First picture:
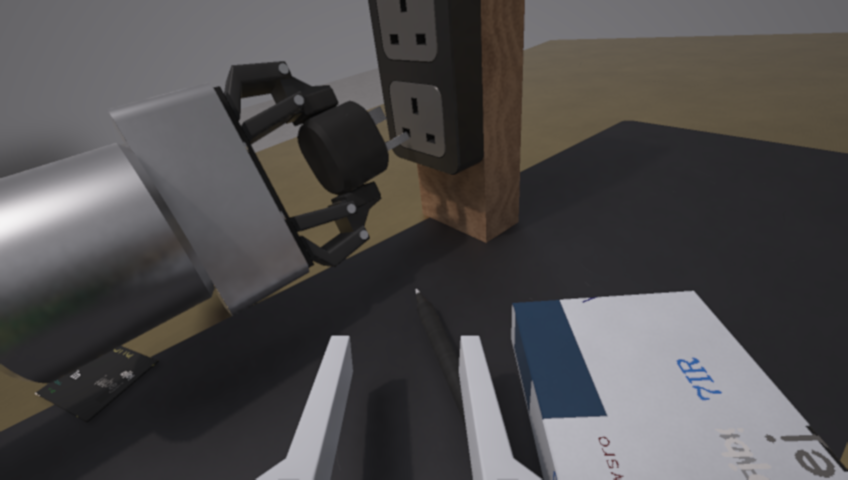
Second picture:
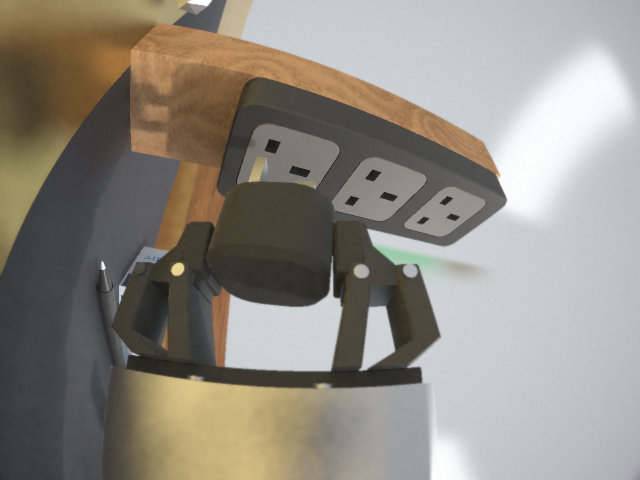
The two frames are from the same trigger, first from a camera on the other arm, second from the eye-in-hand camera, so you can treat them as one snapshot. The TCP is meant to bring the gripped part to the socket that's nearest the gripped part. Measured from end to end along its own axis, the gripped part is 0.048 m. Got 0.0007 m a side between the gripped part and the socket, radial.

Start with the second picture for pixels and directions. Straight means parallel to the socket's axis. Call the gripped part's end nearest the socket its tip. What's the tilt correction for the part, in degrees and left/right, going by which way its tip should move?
7° left
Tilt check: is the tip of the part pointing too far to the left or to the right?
right
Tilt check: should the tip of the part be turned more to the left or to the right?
left
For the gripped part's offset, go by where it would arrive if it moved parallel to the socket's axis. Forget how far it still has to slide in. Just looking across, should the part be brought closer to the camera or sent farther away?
farther away
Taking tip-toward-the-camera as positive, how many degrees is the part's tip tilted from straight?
-2 degrees
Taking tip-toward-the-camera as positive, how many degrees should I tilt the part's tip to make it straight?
2 degrees
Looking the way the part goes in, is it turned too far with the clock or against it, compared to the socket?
Against it
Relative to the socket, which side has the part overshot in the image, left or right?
Right
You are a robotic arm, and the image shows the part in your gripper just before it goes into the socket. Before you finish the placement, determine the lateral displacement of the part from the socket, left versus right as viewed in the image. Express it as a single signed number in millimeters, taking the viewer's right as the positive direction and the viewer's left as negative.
+1.8 mm
